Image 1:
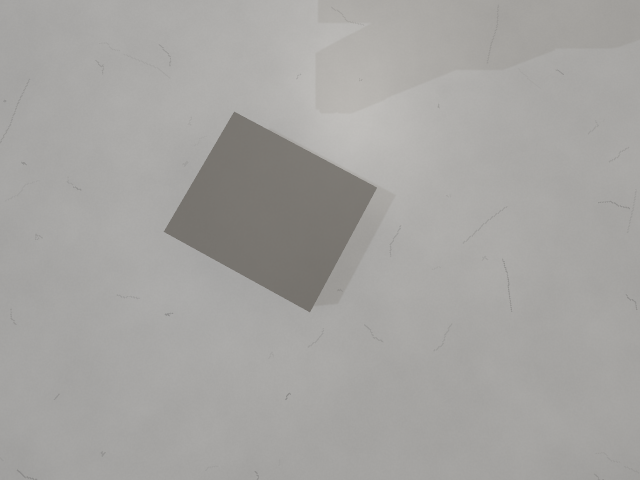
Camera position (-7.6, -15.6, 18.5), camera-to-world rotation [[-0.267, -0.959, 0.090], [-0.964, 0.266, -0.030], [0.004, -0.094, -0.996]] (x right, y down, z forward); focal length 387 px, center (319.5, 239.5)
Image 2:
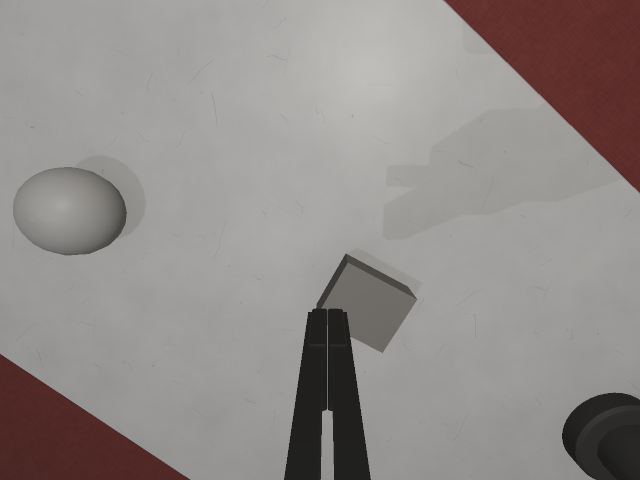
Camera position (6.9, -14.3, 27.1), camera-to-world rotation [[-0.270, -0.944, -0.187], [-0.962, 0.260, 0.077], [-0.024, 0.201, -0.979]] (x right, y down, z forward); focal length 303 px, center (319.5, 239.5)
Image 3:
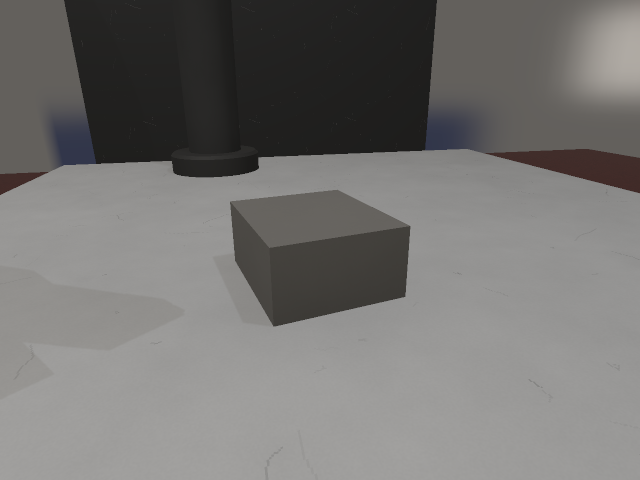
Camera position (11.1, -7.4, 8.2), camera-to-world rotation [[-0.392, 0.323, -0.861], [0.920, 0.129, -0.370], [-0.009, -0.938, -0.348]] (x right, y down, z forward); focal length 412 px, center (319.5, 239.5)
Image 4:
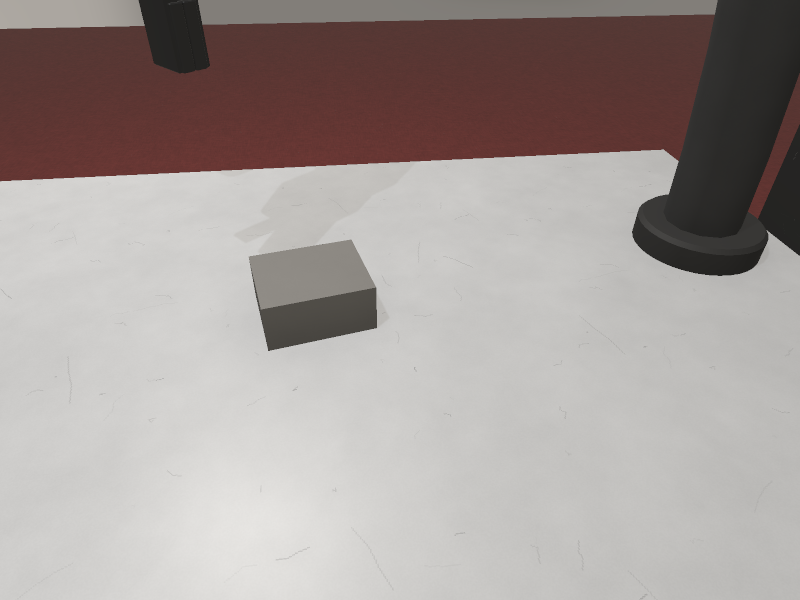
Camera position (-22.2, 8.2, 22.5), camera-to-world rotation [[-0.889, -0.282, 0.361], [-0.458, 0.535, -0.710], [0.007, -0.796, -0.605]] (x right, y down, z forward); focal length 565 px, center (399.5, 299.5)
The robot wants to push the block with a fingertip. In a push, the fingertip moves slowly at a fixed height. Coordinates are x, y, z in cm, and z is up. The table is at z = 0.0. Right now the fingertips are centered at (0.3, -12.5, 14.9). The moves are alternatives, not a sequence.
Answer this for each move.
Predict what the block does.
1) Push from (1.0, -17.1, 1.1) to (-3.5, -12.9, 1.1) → It slides, and turns counterclockwise by about 45° (seen from above).
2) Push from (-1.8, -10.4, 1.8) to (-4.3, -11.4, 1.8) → It slides, and turns counterclockwise by about 25° (seen from above).
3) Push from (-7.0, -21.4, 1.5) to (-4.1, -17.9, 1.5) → It slides, and turns counterclockwise by about 15° (seen from above).
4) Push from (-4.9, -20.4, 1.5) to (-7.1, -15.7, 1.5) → It slides, and turns clockwise by about 30° (seen from above).
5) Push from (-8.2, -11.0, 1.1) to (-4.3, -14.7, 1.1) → It slides along with almost no turn.
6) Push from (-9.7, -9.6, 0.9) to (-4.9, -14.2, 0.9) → It slides along with almost no turn.
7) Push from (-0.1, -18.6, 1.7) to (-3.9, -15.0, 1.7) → It slides along with almost no turn.
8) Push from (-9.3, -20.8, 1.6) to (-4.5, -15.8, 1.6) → It slides, and turns counterclockwise by about 25° (seen from above).
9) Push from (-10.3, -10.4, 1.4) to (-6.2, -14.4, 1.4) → It slides, and turns counterclockwise by about 20° (seen from above).
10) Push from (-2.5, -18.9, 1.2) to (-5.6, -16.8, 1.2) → It slides, and turns clockwise by about 35° (seen from above).
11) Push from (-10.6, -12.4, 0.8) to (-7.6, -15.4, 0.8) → It slides, and turns counterclockwise by about 25° (seen from above).
